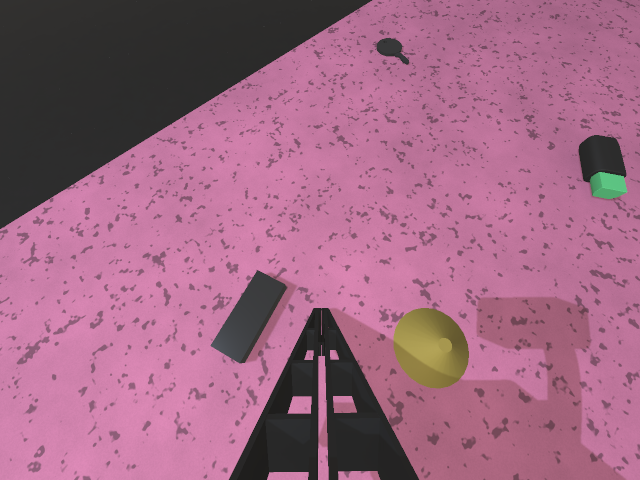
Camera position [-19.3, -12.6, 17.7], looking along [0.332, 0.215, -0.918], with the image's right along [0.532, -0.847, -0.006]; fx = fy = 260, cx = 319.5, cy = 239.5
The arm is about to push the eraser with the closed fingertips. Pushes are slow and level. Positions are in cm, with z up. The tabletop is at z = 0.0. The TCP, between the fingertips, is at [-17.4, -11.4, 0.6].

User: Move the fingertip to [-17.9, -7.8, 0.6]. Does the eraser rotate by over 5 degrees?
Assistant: Yes.

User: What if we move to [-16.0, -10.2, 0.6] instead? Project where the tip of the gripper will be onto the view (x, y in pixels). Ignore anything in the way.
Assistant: [317, 286]

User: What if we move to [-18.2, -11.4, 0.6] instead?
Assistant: [314, 324]

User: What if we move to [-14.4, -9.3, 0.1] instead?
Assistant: [318, 262]
